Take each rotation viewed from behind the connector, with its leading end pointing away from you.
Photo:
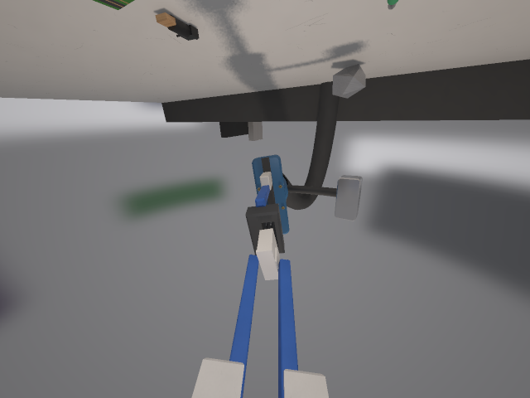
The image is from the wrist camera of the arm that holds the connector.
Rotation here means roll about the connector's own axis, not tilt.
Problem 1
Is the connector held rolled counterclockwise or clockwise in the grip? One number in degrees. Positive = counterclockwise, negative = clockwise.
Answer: +20
